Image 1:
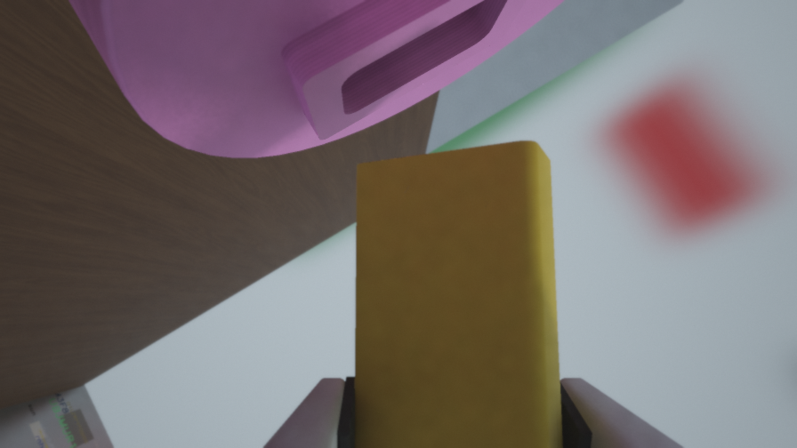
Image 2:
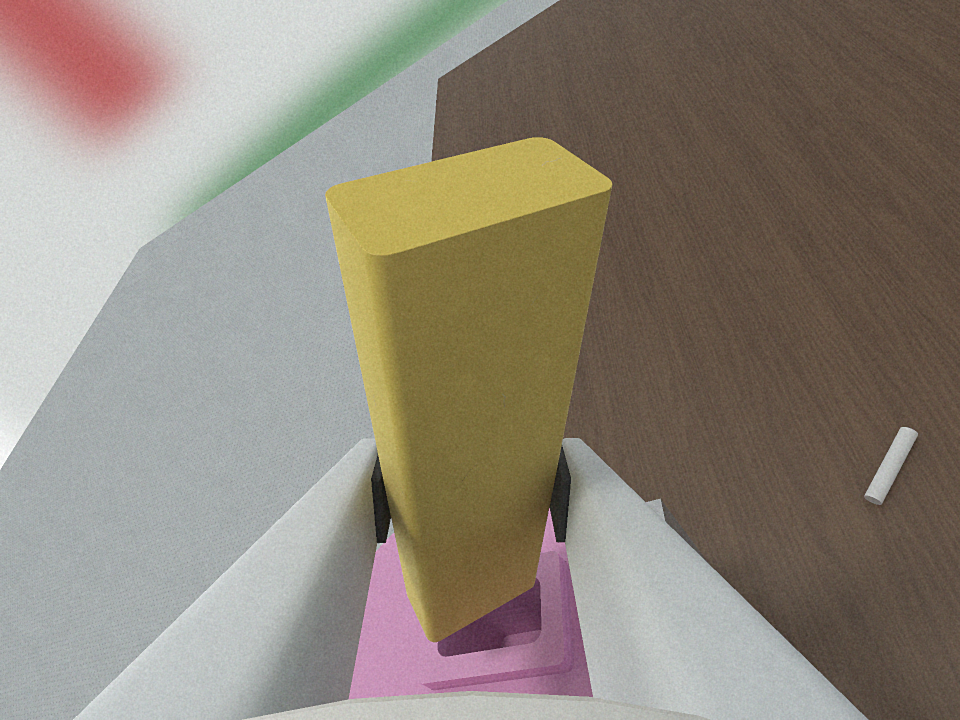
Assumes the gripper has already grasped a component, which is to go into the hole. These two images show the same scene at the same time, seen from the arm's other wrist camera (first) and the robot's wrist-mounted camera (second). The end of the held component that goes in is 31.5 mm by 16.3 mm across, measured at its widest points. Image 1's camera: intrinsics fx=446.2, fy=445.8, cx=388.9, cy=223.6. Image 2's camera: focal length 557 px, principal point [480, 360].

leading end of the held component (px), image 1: [451, 163]
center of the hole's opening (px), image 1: [423, 56]
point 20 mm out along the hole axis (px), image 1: [481, 150]
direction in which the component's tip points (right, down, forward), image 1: [0.00, -0.99, 0.12]
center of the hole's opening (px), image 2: [488, 616]
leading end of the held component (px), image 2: [471, 586]
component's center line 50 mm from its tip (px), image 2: [471, 482]
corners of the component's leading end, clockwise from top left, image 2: [403, 588], [506, 533], [538, 584], [430, 646]
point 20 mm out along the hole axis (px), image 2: [450, 588]
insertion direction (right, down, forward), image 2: [0.51, 0.64, 0.58]
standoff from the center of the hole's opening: 19.4 mm
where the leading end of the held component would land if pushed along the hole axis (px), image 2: [506, 613]
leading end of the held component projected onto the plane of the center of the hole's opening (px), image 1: [394, 71]
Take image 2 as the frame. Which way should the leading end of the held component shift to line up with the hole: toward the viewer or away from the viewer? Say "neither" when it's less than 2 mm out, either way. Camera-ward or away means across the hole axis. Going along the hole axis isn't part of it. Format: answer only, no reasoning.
away
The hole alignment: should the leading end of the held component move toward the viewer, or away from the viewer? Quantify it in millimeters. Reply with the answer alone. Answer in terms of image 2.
away, 5.0 mm
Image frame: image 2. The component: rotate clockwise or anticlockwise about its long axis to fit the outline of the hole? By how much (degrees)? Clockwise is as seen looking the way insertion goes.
clockwise, 31.7°
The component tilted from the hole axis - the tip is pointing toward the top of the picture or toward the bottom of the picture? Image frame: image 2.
down
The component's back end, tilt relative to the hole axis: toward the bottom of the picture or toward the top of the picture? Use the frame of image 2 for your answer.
up
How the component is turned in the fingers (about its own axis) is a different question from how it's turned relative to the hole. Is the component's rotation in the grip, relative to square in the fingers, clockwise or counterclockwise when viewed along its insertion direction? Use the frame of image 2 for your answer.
Counterclockwise
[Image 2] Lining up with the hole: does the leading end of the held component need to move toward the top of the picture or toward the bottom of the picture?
down
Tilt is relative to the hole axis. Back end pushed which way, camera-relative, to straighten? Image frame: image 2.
Away from the camera.
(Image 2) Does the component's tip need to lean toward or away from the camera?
It needs to lean toward the camera.
